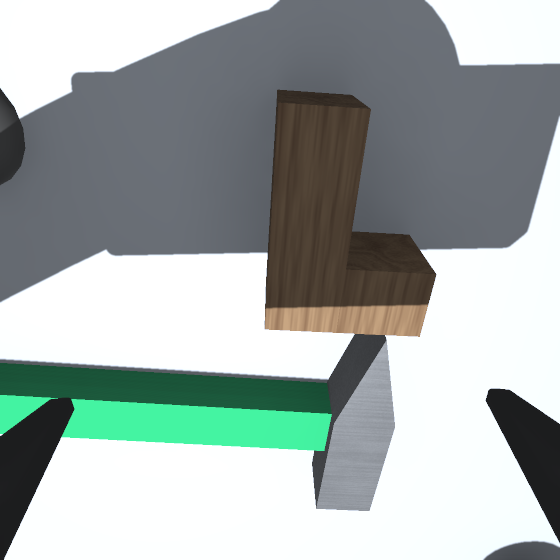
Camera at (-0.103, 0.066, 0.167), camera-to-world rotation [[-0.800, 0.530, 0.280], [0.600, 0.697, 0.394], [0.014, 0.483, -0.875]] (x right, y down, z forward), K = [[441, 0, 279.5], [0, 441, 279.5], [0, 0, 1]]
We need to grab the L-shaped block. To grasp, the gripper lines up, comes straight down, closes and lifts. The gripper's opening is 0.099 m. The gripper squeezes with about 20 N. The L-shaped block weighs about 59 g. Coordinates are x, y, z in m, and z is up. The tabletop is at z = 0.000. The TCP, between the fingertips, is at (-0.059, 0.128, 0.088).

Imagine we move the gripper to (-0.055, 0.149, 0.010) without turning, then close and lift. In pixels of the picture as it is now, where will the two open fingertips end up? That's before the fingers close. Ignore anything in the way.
(182, 301) and (421, 296)

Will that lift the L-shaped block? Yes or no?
No
